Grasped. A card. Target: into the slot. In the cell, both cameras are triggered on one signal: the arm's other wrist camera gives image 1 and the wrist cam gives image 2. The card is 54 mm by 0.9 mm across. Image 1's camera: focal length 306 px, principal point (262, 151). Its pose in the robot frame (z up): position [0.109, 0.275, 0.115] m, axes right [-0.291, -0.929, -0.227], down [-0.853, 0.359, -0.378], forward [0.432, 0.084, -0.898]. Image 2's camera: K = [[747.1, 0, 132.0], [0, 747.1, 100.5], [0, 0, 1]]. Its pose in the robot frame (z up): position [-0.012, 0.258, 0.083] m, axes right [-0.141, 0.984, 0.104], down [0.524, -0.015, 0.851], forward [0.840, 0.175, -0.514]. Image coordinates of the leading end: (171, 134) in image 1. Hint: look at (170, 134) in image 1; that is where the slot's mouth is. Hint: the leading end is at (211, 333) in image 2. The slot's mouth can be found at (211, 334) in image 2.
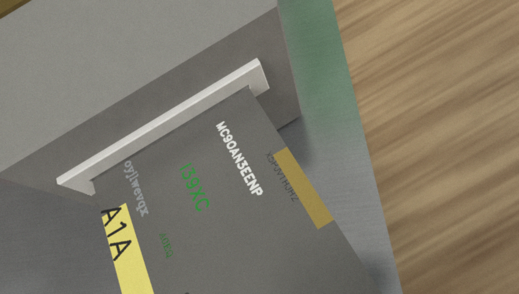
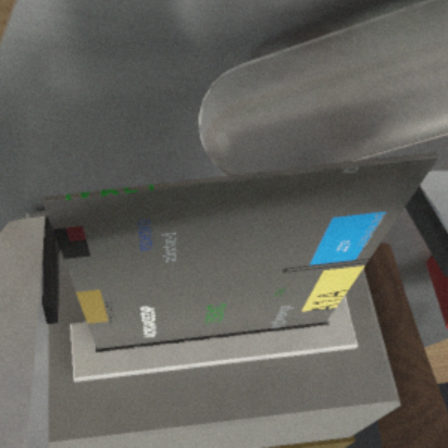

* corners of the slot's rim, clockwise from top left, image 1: (91, 179), (246, 86), (248, 89), (95, 181)
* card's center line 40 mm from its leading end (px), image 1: (225, 259)
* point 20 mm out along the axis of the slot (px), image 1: (195, 189)
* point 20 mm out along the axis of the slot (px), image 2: (215, 311)
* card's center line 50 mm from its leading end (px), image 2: (224, 263)
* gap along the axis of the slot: 0.03 cm
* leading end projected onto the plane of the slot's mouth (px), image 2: (211, 333)
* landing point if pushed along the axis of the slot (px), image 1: (170, 134)
